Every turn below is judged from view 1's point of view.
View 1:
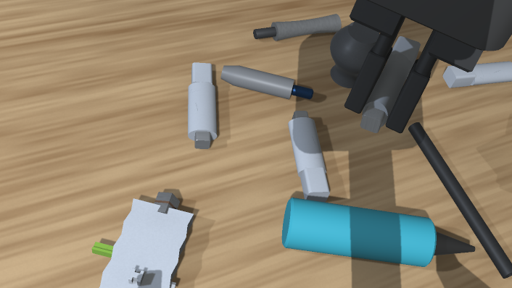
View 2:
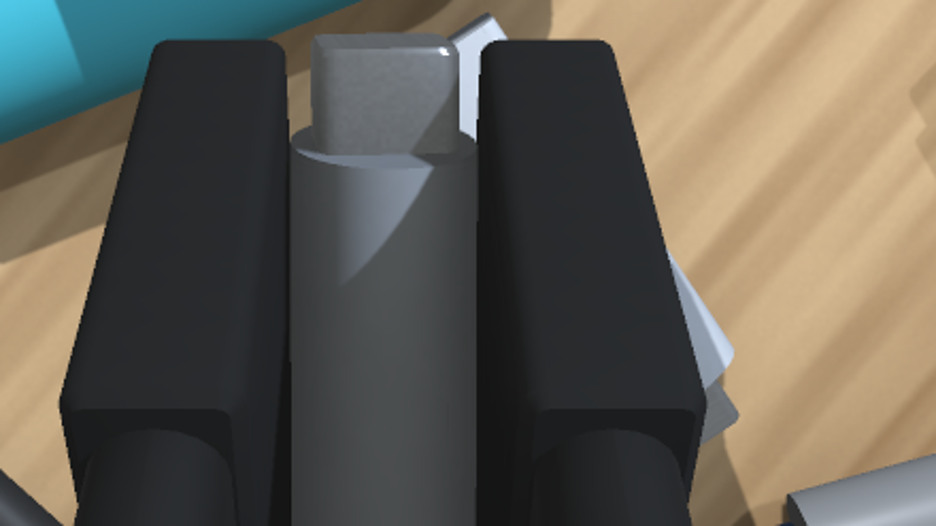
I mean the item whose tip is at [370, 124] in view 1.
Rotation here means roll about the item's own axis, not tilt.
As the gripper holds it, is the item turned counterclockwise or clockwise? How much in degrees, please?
7 degrees counterclockwise
